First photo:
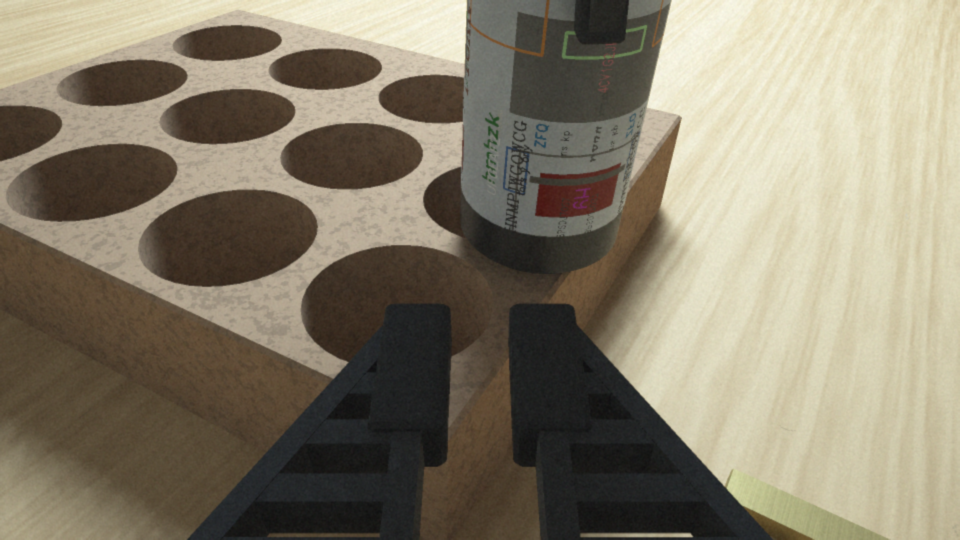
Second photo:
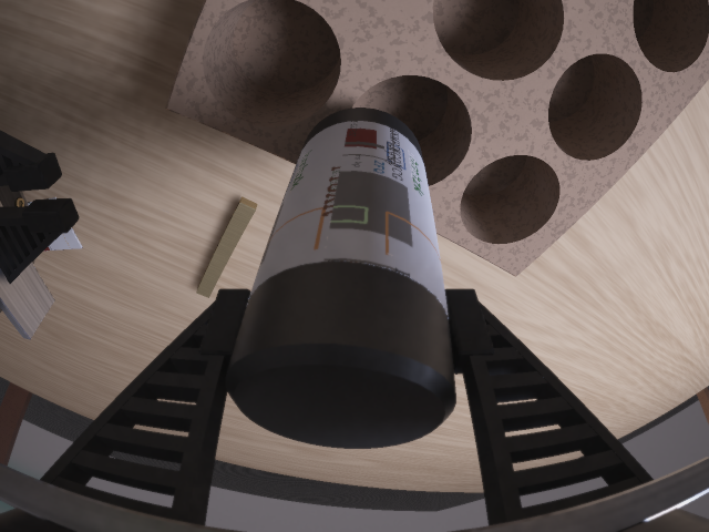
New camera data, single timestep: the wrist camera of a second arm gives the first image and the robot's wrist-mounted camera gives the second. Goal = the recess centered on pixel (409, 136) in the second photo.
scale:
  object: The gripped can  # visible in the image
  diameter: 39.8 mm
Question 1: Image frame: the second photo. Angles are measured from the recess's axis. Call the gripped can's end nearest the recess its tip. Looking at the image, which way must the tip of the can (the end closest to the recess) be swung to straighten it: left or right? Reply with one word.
left
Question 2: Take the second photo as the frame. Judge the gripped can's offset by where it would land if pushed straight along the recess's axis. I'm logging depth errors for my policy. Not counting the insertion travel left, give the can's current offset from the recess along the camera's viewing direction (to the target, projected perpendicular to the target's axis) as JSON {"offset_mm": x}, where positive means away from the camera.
{"offset_mm": 5.1}
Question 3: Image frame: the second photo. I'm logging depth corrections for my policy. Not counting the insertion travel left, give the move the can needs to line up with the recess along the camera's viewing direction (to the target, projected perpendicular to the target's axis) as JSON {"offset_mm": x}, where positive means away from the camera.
{"offset_mm": -5.1}
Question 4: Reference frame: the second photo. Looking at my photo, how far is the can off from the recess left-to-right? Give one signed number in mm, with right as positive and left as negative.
-16.9 mm
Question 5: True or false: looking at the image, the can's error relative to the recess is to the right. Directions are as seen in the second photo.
False
